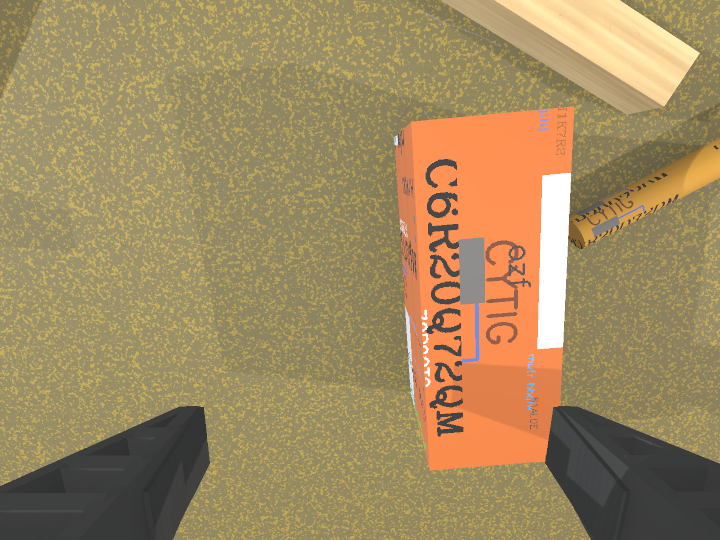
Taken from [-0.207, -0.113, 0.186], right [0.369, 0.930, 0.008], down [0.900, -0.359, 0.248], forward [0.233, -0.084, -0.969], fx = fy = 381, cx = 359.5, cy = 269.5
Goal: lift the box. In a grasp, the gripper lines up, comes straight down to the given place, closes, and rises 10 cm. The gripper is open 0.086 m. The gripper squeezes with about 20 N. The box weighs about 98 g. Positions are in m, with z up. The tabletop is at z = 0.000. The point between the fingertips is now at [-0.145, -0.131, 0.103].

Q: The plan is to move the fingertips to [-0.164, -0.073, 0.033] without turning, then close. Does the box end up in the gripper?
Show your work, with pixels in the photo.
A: Open fingertips: [379, 235] and [590, 236]
Their height above the table: 0.033 m
Way in: clear.
The fingers overlap it by 0.024 m from their tips.
Width at the pads: 0.052 m
Once gripped, the pads press on it head-on.
Weight: about 98 g
Center of mass: [470, 287], 0.023 m horizontally from the middle of where it's gripped
The pads can hold that.
Answer: Yes

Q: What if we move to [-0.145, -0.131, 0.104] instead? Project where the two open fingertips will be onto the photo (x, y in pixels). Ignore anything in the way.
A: [207, 435] and [549, 435]
